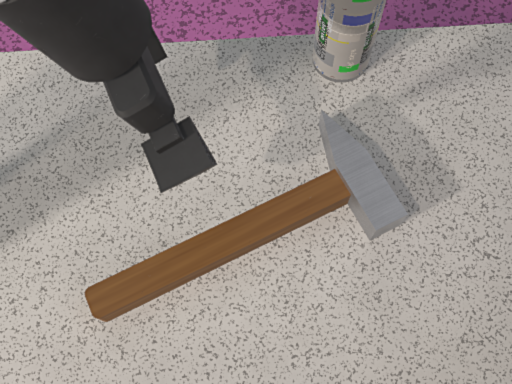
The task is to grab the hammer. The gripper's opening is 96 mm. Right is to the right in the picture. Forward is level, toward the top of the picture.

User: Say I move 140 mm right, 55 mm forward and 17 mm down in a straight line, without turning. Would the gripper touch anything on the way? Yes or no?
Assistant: Yes
